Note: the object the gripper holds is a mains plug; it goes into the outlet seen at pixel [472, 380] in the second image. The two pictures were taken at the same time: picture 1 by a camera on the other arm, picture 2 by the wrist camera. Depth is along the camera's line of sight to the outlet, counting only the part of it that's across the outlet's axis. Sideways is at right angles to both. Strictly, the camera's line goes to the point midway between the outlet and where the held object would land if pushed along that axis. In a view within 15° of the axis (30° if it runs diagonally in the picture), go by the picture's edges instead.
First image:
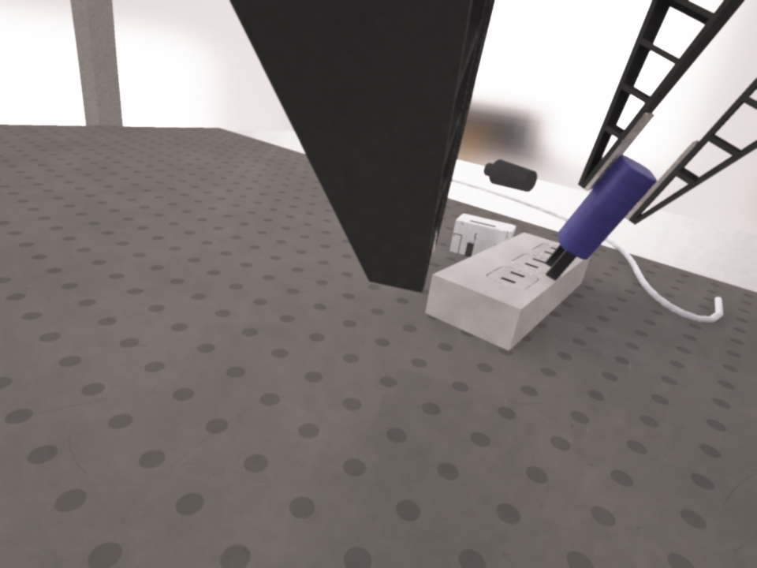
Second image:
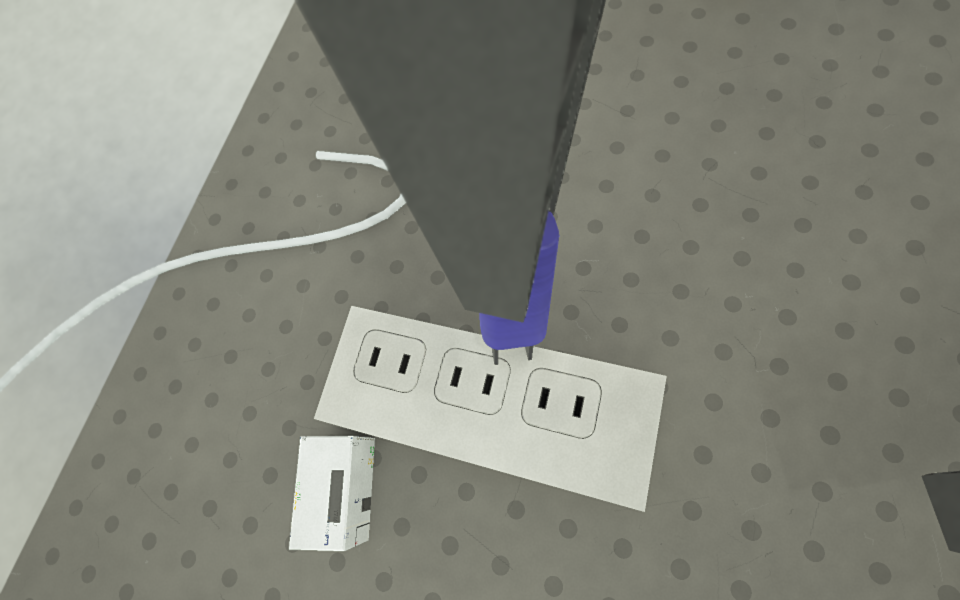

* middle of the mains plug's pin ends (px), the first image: [549, 271]
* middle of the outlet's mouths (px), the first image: [535, 263]
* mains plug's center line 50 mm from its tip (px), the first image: [613, 196]
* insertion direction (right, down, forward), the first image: [-0.13, 0.90, 0.41]
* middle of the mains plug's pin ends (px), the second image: [511, 355]
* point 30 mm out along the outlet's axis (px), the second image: [456, 367]
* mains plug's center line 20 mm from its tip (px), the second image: [512, 325]
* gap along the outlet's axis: 2.2 mm
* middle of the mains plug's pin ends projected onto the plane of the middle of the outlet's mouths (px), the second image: [512, 356]
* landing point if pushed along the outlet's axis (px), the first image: [548, 275]

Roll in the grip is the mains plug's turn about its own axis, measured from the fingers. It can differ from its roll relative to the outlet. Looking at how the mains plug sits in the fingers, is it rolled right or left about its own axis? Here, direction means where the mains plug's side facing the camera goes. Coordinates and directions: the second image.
right

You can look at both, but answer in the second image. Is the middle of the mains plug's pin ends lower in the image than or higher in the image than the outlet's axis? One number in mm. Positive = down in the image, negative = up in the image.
-8.6

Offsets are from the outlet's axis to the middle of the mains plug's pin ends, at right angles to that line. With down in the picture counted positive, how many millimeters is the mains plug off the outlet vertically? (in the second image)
-8.6 mm

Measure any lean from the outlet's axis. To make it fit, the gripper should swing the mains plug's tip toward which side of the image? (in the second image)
Right

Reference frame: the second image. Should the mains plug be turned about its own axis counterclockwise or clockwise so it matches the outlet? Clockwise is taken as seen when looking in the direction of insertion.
clockwise

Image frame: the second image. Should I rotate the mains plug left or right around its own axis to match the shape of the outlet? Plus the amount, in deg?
left, 25 degrees

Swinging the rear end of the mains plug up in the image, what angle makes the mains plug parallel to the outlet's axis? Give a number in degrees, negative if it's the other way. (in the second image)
-20

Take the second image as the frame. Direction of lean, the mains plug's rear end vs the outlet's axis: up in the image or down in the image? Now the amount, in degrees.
up, 20 degrees
